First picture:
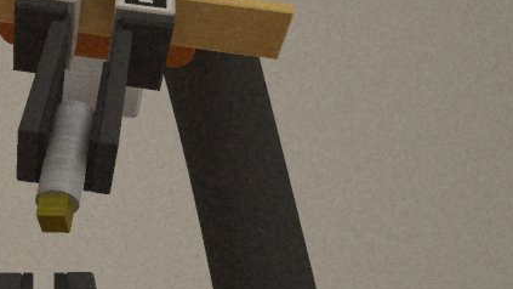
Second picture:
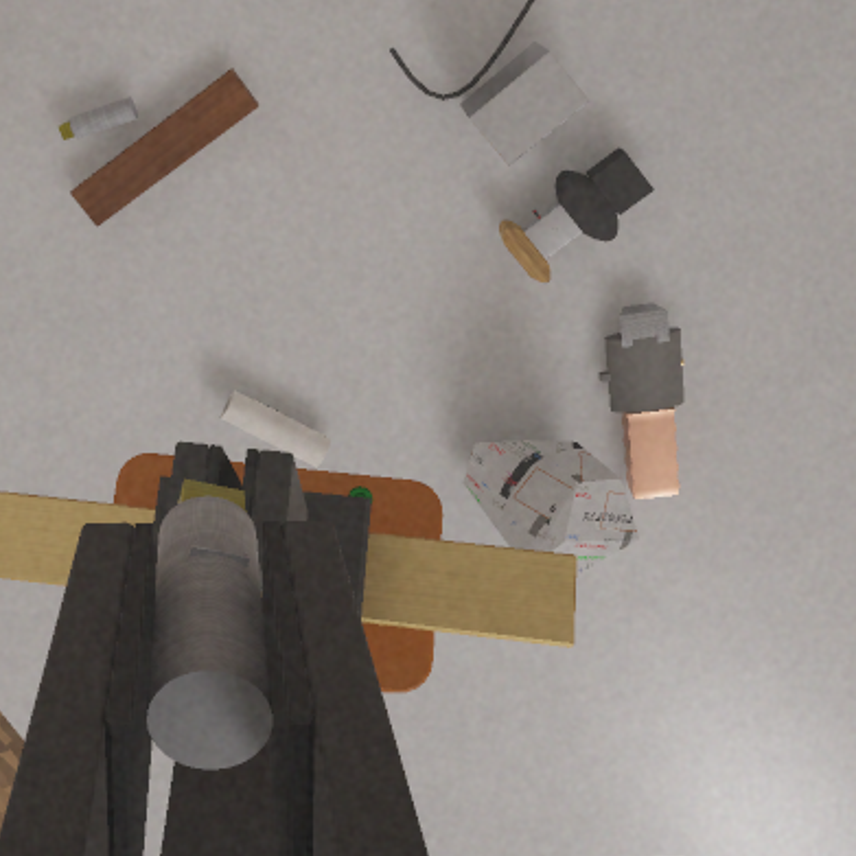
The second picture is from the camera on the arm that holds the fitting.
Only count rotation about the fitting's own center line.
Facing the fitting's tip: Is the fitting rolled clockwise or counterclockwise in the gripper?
Counterclockwise
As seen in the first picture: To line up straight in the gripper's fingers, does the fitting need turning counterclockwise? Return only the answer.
No
